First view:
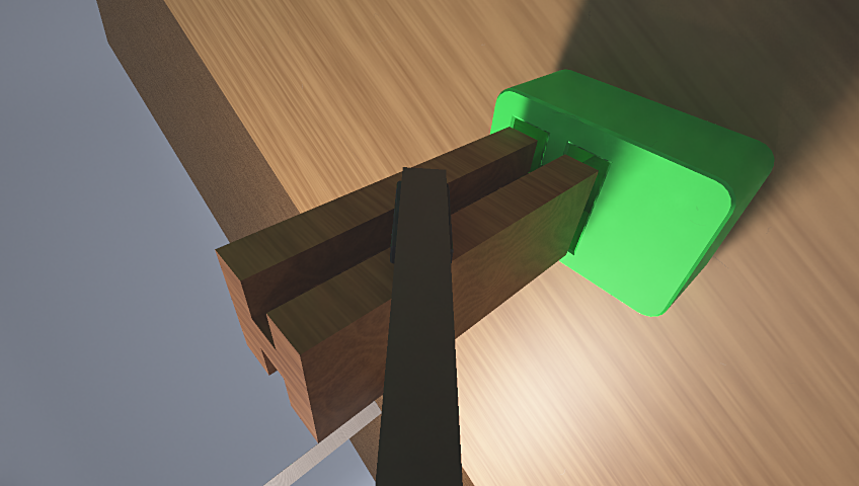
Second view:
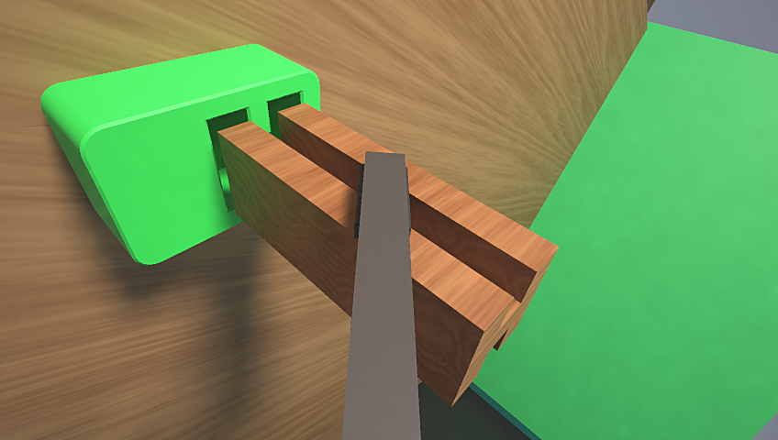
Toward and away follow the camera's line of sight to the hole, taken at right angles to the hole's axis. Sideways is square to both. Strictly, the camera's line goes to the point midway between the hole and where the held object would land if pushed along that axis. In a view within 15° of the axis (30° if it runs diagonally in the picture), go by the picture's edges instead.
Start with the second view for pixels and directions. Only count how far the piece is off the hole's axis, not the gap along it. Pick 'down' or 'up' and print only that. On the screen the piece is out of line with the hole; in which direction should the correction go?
up
